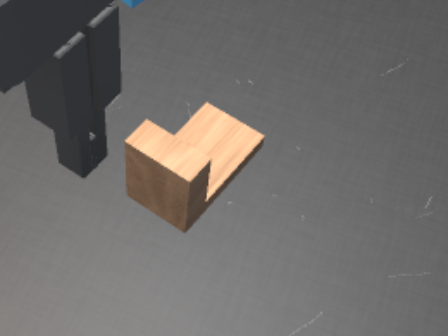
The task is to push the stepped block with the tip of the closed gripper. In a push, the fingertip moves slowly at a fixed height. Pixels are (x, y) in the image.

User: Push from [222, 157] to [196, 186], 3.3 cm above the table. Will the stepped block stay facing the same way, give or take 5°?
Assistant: No.
